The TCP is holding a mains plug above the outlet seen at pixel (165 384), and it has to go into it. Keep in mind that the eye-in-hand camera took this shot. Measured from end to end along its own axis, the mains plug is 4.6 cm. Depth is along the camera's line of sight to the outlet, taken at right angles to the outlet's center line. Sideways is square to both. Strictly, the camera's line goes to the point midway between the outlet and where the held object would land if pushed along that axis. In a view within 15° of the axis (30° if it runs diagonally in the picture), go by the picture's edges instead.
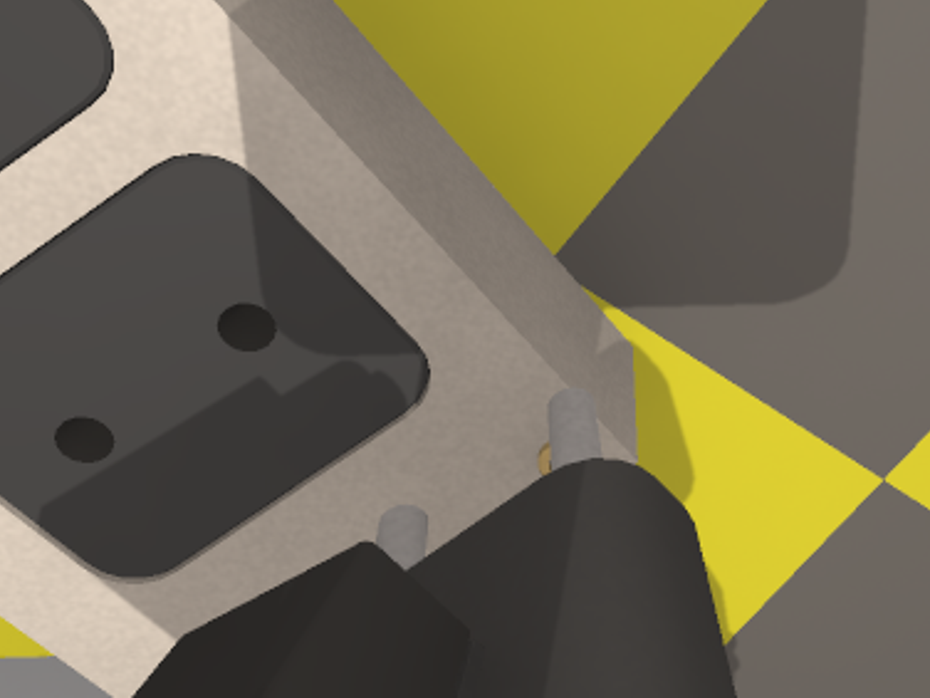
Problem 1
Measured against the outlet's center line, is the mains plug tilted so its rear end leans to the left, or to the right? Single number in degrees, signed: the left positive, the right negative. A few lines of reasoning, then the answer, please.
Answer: Tip at (487, 461)
20 mm back along its center line: (482, 650)
If it were straight, that would be at (454, 644)
The difference has a component of 28.6 px to the right
At about 13.46 px/mm, that's 28.6 / 13.46 = 2.1 mm
Its rear end leans asin(2.1 / 20) = 6° that way, so its tip points to the left
Answer: -6
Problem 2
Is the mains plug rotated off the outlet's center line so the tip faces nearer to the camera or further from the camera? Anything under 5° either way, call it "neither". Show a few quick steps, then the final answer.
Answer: Tip at (487, 461)
20 mm back along its center line: (482, 650)
If it were straight, that would be at (454, 644)
The difference has a component of 0.2 px nearer to the camera
At about 11.27 px/mm, that's 0.2 / 11.27 = 0.0 mm
Its rear end leans asin(0.0 / 20) = 0° that way
Answer: neither
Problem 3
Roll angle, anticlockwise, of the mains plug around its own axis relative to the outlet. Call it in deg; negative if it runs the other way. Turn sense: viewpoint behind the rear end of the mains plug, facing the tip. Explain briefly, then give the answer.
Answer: Across its tip, its midline runs from (386, 531) to (589, 391)
Matched to the outlet, that would run from (387, 532) to (588, 390)
So it's rolled about 1° clockwise
Answer: -1
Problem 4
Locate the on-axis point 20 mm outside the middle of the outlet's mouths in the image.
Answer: (42, 550)
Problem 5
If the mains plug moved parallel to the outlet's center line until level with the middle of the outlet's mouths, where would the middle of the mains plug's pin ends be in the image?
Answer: (493, 428)
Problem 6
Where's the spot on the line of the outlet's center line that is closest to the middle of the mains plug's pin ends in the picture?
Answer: (140, 417)
